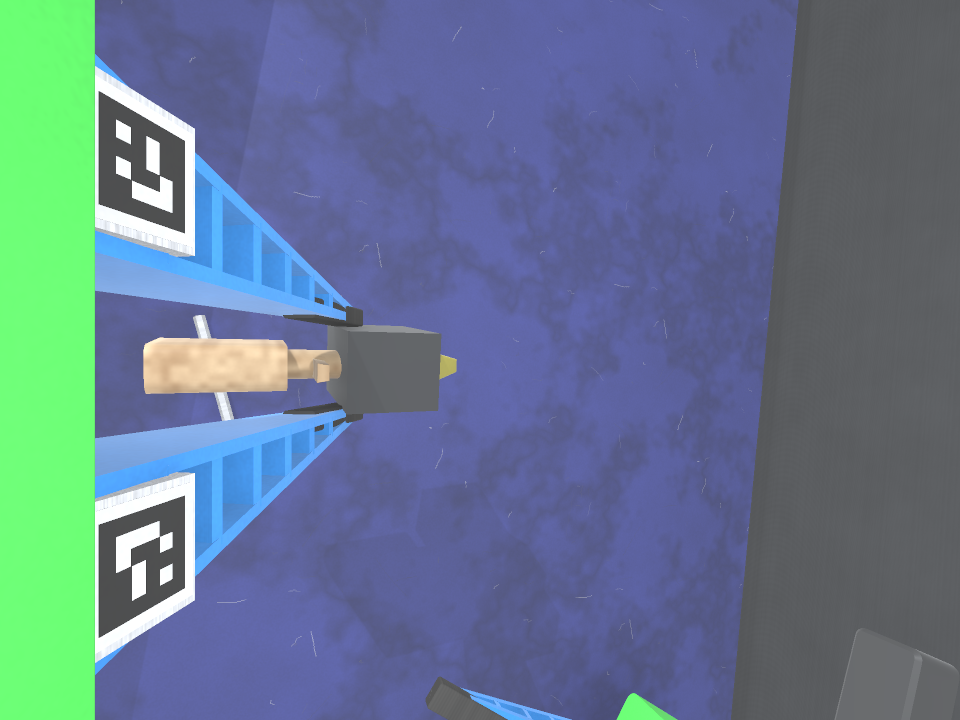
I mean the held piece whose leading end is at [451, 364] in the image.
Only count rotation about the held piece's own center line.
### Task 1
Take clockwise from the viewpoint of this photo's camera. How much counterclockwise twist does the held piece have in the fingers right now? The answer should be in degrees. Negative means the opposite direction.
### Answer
-7

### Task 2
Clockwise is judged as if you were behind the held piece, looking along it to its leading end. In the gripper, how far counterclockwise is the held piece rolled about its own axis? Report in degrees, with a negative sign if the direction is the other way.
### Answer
-7

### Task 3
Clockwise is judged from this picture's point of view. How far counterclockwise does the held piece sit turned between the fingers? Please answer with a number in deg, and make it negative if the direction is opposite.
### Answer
-7

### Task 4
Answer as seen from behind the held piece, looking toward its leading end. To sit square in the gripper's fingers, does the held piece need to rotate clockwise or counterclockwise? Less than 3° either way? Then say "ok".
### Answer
Counterclockwise
